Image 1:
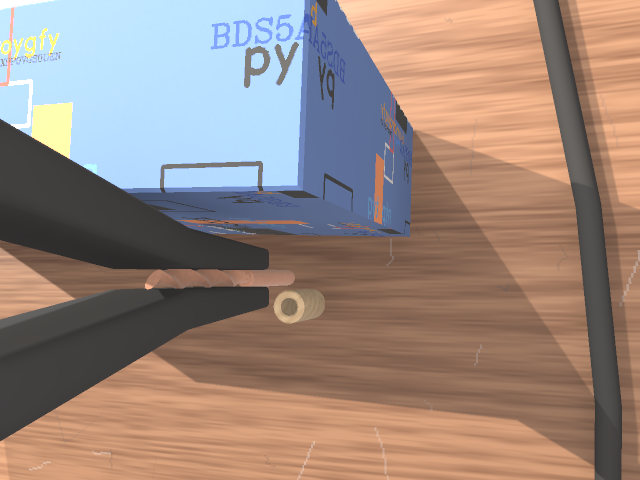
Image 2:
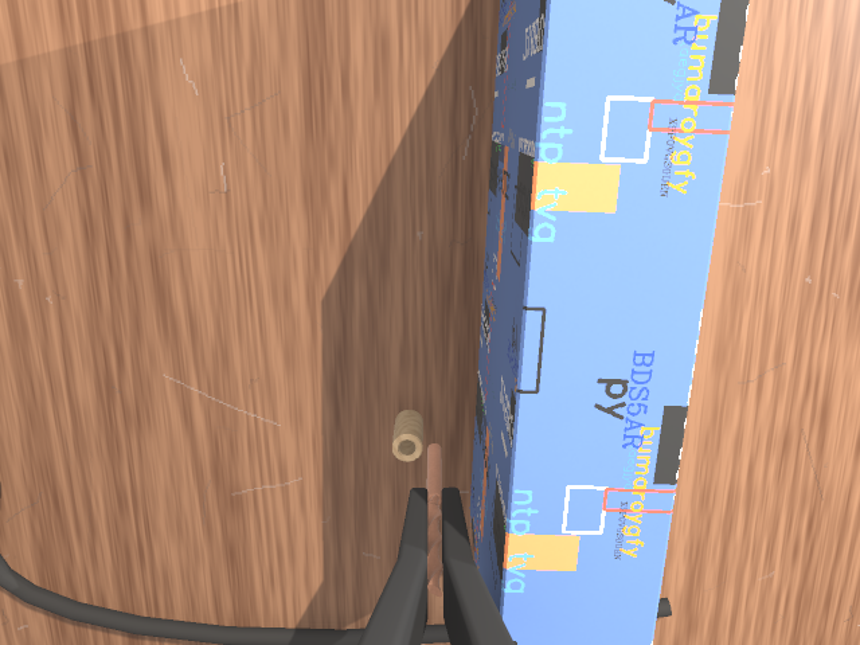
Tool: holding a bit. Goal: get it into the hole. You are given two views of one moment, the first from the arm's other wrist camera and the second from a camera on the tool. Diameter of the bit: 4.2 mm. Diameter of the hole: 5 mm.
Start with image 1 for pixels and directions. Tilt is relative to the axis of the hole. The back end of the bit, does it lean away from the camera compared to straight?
No
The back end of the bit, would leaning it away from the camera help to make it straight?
Yes
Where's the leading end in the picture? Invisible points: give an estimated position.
(288, 277)
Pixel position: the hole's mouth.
(288, 306)
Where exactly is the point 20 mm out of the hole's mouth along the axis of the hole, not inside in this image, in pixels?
(257, 311)
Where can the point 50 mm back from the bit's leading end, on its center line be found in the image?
(196, 278)
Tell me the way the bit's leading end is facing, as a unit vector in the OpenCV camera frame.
[0.29, 0.06, 0.96]
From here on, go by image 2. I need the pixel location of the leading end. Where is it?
(434, 448)
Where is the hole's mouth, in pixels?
(407, 448)
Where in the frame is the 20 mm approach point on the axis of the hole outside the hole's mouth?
(405, 481)
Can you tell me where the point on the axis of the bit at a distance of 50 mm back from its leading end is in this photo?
(434, 551)
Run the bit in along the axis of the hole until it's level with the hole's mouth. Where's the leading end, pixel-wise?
(434, 448)
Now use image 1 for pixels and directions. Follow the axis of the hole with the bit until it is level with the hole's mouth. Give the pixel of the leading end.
(288, 277)
